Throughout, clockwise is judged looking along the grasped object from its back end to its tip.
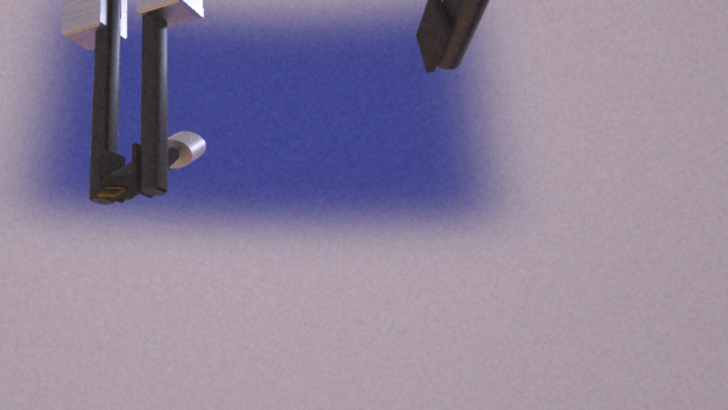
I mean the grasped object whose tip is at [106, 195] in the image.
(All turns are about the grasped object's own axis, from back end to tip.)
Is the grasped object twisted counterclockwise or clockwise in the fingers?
Counterclockwise
